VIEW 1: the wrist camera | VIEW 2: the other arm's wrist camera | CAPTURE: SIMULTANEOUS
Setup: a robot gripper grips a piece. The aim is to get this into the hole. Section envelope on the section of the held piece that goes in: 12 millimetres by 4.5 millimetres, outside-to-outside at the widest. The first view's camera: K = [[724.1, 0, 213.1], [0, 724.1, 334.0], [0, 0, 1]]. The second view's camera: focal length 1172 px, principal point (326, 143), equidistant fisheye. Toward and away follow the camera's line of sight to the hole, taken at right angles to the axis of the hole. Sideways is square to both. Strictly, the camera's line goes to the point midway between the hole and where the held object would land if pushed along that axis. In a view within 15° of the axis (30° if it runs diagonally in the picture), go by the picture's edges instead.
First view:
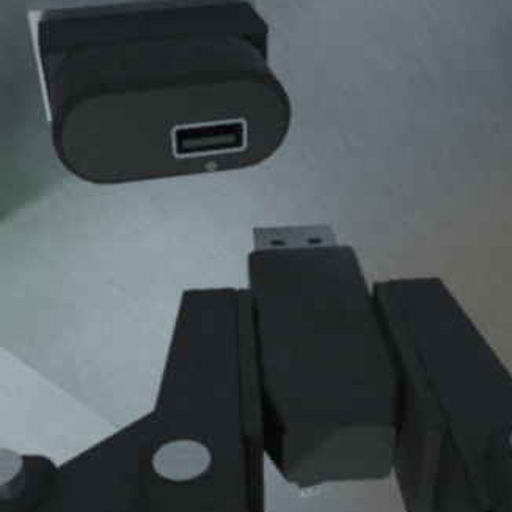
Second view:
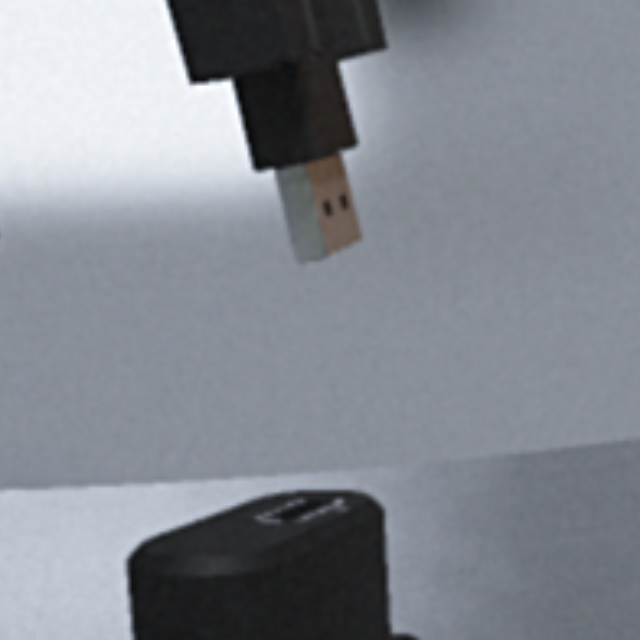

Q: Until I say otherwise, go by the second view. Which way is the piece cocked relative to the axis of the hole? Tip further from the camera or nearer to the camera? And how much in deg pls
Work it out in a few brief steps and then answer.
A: If it were straight, the piece would be seen about 91° from end-on
It's seen about 85° from end-on
Its tail end leans 91 - 85 = 6° nearer to the camera, so its tip points further from the camera
Answer: 6 degrees further

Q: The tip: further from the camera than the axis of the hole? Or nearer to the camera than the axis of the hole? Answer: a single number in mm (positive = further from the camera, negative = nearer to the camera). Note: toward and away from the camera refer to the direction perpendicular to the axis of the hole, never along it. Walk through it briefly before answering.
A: The second view: tip at (331, 252), hole at (301, 510)
The first view: tip at (292, 239), hole at (209, 138)
Let g be the gap along the axis, d the offset away from the second view's camera, and s the offset to the right in the second view
s ≈ 5.6 mm
In the second view it looks 32.1 mm out along the axis: 0.98 g + 0.19 d = 32.1
In the first view it looks 5.2 mm across the axis (right is positive): 0.99 d + 0.1 s = 5.2
Solving: g = 31.8 mm, d = 4.7 mm
Answer: 4.7

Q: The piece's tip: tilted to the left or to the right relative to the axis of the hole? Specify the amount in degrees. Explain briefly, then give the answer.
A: Tip at (331, 252)
20 mm back along its center line: (292, 98)
If it were straight, that would be at (321, 96)
The difference has a component of 29.3 px to the left
At about 7.86 px/mm, that's 29.3 / 7.86 = 3.7 mm
Its tail end leans asin(3.7 / 20) = 11° that way, so its tip points to the right
Answer: 11 degrees right
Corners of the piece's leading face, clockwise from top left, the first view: (252, 227), (332, 223), (331, 250), (253, 254)
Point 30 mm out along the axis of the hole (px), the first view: (246, 221)
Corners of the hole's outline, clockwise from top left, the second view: (259, 519), (305, 499), (341, 501), (296, 521)
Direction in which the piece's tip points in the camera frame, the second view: [0.24, 0.97, 0.00]
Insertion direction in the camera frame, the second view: [0.06, 0.99, -0.12]
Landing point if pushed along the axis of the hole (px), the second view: (345, 500)
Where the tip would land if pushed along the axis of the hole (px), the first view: (245, 149)

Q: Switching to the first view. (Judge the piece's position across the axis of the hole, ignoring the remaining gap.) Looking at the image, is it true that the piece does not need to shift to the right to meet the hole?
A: Yes

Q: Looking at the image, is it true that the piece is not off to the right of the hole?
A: No

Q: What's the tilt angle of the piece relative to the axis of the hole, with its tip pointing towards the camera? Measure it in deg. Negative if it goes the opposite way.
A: -10

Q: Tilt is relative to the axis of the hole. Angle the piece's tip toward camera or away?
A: toward
